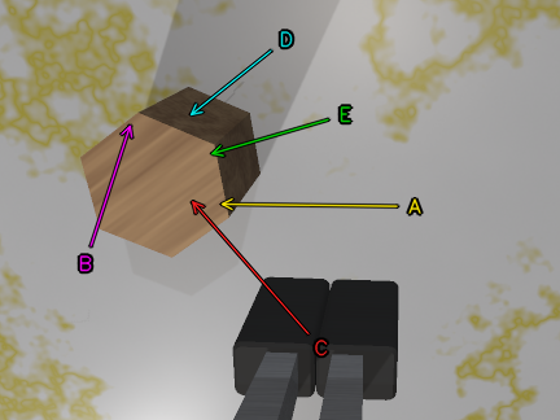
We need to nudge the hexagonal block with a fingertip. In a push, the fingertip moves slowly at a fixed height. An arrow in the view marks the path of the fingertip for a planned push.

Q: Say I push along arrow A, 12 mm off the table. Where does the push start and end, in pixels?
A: From [397, 206] to [222, 204]

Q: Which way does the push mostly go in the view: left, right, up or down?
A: left

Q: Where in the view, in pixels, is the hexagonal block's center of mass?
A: [180, 166]

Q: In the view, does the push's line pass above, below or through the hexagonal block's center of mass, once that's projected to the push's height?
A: Below it

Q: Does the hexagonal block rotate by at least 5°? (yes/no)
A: yes
